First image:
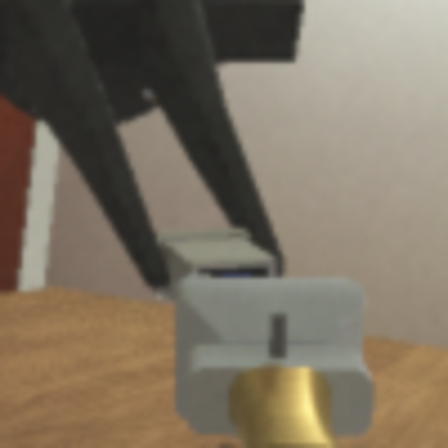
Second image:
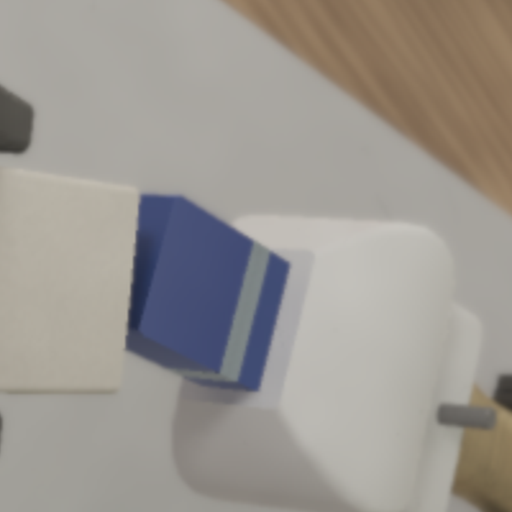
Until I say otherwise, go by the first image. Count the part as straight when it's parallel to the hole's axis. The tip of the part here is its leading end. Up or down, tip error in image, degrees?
Up 2°
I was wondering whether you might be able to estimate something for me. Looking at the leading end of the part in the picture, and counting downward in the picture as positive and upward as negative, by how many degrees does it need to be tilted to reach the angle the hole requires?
+2°
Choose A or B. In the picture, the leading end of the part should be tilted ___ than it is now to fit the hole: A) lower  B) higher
A
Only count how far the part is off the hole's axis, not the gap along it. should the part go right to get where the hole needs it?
no
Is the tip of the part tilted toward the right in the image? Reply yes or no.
yes
